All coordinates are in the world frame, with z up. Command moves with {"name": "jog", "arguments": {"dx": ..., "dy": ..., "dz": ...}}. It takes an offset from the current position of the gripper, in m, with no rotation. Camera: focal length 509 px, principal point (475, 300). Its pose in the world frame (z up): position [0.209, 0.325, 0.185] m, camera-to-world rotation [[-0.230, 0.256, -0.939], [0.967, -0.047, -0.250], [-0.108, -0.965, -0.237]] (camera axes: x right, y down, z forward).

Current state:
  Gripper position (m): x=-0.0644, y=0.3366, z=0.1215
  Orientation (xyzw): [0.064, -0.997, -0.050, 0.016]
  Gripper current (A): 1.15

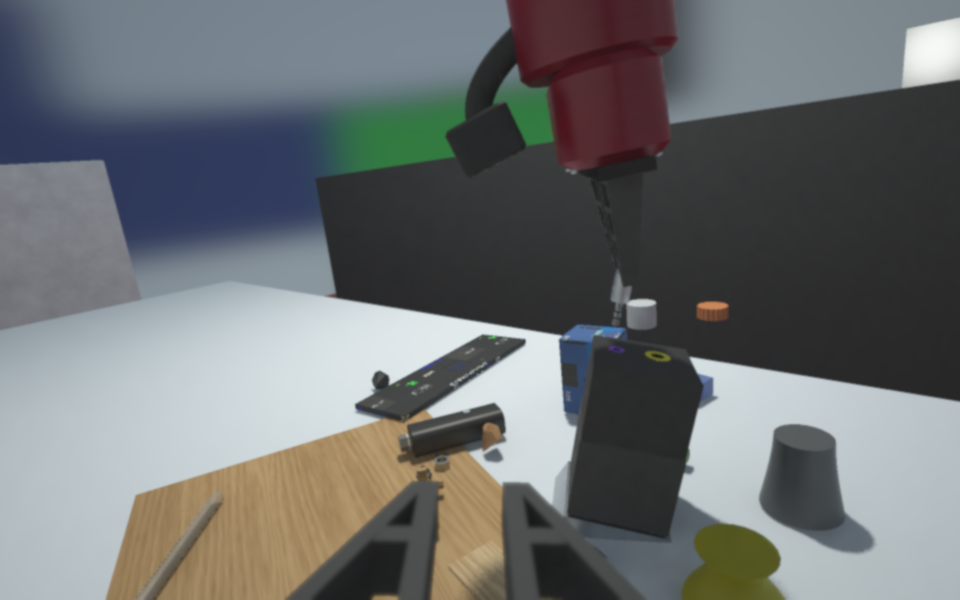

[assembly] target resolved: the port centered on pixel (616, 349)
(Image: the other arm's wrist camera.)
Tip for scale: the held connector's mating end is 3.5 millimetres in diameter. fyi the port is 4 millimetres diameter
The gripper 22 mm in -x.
{"name": "jog", "arguments": {"dx": -0.0220, "dy": 0.0000, "dz": 0.0000}}

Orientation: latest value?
[0.064, -0.997, -0.050, 0.016]
